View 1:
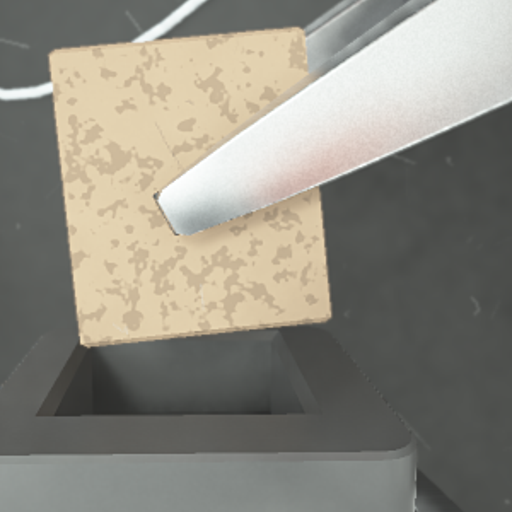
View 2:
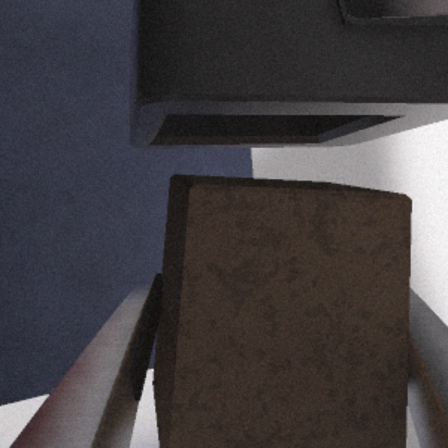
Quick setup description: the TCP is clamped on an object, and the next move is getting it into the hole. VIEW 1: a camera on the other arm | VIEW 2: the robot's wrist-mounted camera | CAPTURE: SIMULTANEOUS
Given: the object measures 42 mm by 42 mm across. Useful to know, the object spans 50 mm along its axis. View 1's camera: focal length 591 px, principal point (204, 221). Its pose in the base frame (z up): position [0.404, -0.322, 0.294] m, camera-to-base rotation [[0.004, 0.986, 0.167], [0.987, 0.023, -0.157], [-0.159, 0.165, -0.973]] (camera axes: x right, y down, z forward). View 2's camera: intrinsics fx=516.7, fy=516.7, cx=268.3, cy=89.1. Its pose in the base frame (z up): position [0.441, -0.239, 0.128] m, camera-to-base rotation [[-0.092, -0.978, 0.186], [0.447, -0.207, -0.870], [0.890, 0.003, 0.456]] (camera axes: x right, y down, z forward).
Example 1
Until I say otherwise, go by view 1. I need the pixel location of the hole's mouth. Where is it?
(181, 364)
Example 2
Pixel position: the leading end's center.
(203, 312)
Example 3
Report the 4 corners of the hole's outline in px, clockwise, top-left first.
(91, 333), (271, 332), (308, 409), (49, 411)
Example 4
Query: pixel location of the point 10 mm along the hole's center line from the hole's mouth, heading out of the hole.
(181, 317)
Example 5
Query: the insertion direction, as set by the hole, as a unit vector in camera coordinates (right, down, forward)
[0.00, 0.99, 0.11]
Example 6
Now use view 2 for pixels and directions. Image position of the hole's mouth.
(259, 132)
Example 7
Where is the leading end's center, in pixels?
(275, 182)
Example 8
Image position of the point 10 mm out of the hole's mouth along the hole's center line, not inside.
(261, 176)
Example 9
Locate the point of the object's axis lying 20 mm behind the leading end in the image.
(269, 277)
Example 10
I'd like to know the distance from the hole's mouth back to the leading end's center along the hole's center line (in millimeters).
11.6
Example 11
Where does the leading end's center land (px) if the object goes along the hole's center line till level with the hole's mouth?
(273, 129)
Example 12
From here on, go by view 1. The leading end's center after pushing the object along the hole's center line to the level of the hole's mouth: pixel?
(203, 367)
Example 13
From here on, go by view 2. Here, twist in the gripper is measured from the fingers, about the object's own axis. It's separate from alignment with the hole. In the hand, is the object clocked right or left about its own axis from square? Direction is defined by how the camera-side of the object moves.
right
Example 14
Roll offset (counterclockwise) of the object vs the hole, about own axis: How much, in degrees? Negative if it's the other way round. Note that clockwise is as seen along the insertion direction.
0
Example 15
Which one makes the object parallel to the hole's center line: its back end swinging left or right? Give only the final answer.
right
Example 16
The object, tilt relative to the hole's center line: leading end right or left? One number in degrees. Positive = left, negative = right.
-6
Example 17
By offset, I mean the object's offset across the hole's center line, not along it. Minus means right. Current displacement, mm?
-3.0 mm
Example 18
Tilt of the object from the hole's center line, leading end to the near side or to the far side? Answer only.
near side
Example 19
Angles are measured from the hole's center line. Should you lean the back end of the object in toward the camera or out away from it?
toward
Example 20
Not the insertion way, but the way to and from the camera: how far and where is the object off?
3.8 mm too close to the camera
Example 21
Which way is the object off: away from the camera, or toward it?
toward
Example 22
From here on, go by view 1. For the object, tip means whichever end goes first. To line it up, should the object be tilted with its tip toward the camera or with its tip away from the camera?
Tilt it 4° with its tip away from the camera.
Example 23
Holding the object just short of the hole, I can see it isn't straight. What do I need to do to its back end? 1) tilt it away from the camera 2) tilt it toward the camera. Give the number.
2
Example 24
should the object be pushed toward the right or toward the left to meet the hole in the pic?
toward the left
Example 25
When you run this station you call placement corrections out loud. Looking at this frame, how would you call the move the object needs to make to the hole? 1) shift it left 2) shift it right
1
